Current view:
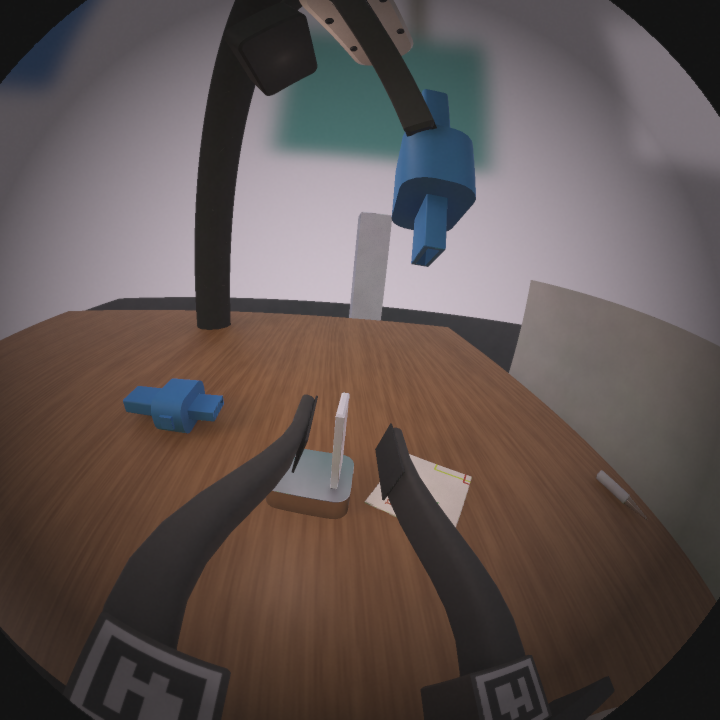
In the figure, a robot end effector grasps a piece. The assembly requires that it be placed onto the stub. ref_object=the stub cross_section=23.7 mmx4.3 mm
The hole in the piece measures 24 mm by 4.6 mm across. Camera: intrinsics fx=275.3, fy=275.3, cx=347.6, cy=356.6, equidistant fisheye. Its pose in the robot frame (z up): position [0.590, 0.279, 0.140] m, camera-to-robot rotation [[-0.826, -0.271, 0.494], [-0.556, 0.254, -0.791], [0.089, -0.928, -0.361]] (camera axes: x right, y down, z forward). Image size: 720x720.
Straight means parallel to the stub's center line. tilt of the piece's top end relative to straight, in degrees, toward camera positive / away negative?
-16°
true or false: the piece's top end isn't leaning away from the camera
false
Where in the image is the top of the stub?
[343, 402]
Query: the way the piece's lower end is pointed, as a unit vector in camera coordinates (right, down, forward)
[-0.12, 0.99, 0.08]
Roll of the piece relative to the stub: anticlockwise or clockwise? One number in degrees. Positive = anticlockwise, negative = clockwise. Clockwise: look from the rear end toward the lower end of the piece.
+2
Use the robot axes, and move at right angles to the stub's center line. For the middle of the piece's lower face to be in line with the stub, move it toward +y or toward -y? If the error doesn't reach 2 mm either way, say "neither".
+y
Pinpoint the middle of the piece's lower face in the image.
[426, 257]
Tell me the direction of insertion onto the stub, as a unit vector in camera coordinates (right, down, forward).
[-0.09, 0.93, 0.36]
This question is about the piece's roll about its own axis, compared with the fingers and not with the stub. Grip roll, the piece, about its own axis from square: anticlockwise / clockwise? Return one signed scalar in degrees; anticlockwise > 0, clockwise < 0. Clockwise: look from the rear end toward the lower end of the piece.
+21
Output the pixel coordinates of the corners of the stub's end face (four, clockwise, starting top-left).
[342, 391], [349, 392], [344, 415], [336, 414]
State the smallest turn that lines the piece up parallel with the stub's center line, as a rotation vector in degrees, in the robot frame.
[-15, -7, 0]
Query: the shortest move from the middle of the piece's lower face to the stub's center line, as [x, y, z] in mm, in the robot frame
[25.9, 13.9, 0.0]
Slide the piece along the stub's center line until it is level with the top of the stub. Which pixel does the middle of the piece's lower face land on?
[401, 409]
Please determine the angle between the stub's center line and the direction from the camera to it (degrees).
59°
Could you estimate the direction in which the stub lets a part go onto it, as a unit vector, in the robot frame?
[0.00, 0.00, -1.00]
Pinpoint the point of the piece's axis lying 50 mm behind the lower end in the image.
[430, 164]
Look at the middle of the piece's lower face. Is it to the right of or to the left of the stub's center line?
right
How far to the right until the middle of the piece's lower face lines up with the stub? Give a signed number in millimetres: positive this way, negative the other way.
-29.3
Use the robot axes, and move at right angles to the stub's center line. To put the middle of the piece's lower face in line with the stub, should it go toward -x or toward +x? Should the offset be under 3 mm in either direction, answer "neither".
+x
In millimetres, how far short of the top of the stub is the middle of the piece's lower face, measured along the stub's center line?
73.7 mm
